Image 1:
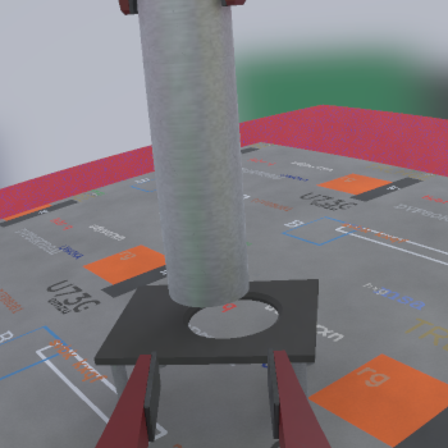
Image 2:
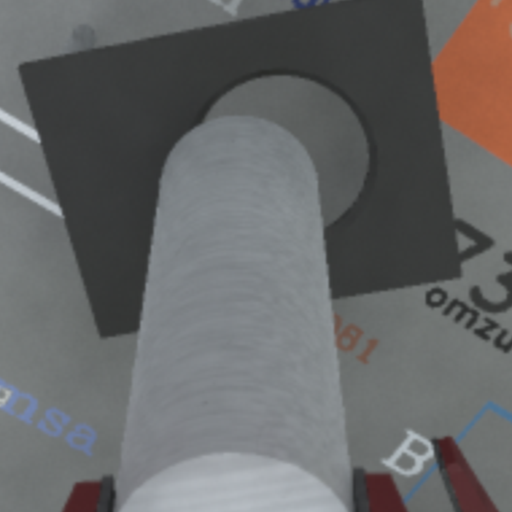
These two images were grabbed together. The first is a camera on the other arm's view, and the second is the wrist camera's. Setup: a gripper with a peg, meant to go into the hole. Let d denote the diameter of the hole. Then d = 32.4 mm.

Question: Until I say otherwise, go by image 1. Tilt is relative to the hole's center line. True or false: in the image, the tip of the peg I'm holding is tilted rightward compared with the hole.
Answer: False
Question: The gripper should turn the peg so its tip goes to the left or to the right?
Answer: So the tip goes to the right.
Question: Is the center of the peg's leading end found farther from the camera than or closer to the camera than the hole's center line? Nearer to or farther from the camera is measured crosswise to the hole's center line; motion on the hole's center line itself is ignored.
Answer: farther
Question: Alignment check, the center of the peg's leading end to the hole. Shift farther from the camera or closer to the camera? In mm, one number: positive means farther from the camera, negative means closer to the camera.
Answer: -1.7
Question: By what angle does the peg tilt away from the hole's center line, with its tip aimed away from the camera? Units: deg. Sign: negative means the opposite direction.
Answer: 1
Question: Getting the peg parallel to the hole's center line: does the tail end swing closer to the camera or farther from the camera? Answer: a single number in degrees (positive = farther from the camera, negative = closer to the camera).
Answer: 1
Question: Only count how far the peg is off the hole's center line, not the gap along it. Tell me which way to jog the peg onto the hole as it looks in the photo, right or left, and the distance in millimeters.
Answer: Right, 7.1 millimeters
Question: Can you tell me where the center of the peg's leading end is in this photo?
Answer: (209, 288)
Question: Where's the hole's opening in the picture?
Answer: (232, 313)
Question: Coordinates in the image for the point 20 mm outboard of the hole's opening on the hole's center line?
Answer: (226, 261)
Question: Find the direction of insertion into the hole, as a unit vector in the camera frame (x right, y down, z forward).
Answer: [0.11, 0.88, 0.46]
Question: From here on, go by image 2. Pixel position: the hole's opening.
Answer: (280, 164)
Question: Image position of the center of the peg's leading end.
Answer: (239, 191)
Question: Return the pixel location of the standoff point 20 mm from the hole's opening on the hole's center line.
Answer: (278, 207)
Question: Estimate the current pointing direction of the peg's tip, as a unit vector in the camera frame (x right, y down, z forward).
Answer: [-0.01, -0.53, 0.85]
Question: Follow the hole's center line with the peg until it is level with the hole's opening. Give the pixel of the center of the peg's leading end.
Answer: (242, 170)
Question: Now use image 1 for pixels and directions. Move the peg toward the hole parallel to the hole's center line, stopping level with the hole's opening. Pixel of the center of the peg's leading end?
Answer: (212, 313)
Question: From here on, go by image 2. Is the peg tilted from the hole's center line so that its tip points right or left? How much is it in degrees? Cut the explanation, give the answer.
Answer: left, 3 degrees
